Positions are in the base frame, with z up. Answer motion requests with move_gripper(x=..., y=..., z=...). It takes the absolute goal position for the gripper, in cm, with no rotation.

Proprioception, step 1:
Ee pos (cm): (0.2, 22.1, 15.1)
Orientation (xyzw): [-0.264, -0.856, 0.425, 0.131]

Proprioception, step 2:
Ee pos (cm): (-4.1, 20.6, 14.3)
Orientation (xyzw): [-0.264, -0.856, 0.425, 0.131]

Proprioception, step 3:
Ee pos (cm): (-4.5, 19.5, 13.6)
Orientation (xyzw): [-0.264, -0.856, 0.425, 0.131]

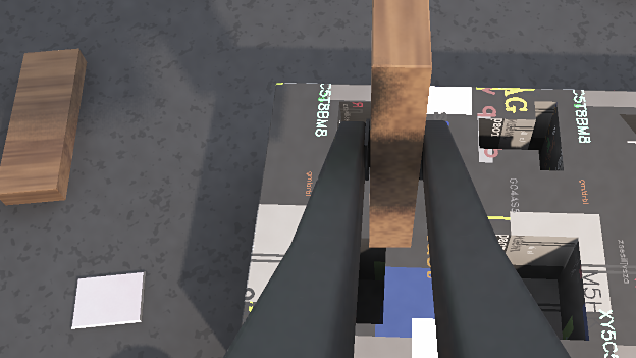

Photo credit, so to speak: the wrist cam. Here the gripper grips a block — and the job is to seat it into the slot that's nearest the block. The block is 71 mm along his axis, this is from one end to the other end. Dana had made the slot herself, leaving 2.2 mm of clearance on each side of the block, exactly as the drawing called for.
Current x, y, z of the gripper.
(-4.5, 19.5, 13.6)
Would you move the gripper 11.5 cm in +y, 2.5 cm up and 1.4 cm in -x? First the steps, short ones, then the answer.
Now at (-4.5, 19.5, 13.6)
Move by (-1.4, 11.5, 2.5)
x: -4.5 - 1.4 = -5.9
y: 19.5 + 11.5 = 31.0
z: 13.6 + 2.5 = 16.1
Answer: move_gripper(x=-5.9, y=31.0, z=16.1)
